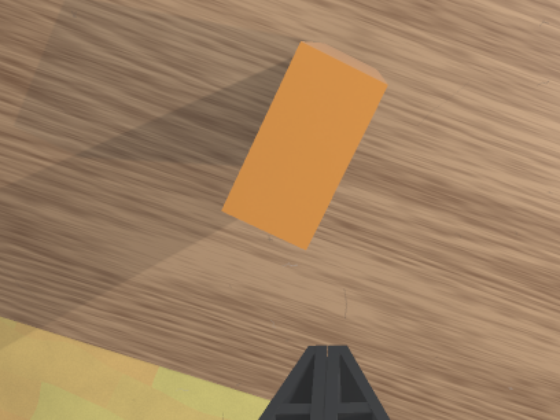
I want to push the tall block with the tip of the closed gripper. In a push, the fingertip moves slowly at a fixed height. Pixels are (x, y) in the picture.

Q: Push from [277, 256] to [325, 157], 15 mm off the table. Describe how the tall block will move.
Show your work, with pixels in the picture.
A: In the picture, it goes mostly up.
The center of mass is at [317, 123]. Projected to the push's height, it's at [323, 111].
The push's line passes right of the center of mass.
Pushing up, right of the center of mass, turns it counterclockwise.
Answer: It slides, and turns counterclockwise by about 10° (seen from above).
